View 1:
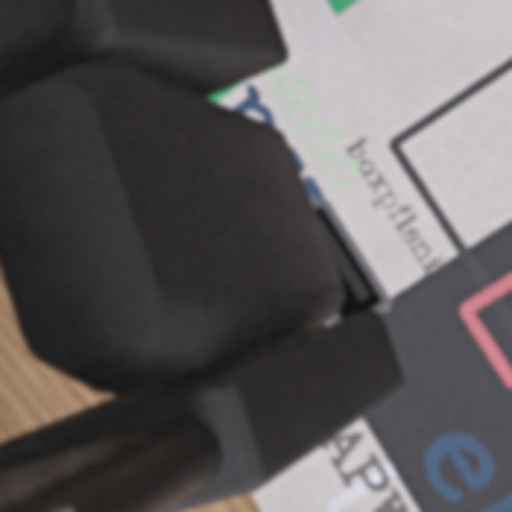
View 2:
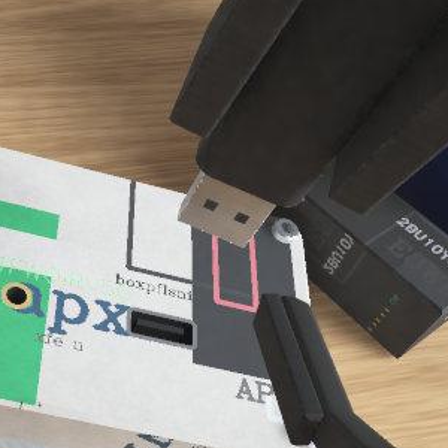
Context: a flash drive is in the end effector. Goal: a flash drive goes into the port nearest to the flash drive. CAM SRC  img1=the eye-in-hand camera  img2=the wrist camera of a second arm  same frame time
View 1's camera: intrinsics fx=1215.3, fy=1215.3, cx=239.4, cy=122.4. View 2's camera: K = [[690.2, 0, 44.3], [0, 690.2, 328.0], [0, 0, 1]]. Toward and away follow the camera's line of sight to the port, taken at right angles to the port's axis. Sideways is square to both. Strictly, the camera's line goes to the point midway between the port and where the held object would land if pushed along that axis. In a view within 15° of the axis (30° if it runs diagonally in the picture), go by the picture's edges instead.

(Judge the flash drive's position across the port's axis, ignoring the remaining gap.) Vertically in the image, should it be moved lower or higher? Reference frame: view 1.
Lower
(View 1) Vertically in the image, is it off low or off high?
High
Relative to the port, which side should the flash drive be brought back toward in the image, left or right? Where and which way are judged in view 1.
Left
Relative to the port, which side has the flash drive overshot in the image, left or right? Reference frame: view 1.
Right
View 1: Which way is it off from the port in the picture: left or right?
Right
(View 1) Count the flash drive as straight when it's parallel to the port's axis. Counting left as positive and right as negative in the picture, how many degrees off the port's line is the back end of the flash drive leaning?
-3°
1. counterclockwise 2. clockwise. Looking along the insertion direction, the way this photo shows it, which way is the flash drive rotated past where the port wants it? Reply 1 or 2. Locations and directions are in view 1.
2
